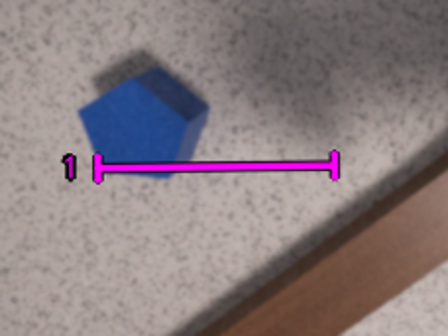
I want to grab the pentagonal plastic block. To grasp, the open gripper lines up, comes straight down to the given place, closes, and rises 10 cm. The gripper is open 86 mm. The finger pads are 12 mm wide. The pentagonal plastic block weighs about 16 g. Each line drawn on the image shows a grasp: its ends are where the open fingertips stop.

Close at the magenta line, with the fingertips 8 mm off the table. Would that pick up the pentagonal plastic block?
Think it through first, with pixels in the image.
Open fingertips: [98, 168] and [334, 165]
Way in: clear.
The fingers overlap it by 12 mm from their tips.
They meet a corner or a slope.
That's too steep for friction to hold.
Answer: No.
